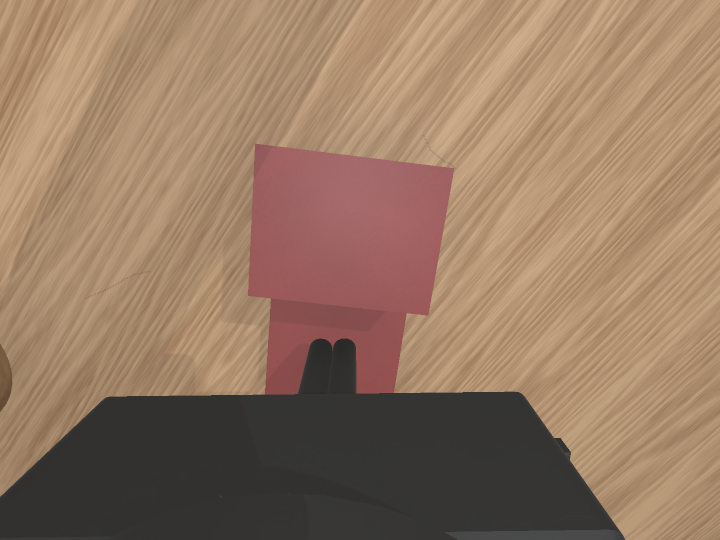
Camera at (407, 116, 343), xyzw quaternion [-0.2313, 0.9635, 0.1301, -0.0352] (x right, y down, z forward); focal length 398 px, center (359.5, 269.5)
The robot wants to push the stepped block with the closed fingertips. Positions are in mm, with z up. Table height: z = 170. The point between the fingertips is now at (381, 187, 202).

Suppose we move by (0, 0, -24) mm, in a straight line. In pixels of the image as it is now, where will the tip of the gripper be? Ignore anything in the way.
(336, 332)

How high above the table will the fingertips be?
8 mm

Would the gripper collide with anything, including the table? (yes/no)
yes

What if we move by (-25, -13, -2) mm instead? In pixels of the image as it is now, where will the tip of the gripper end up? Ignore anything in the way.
(405, 354)

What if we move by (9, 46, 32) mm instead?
(243, 502)
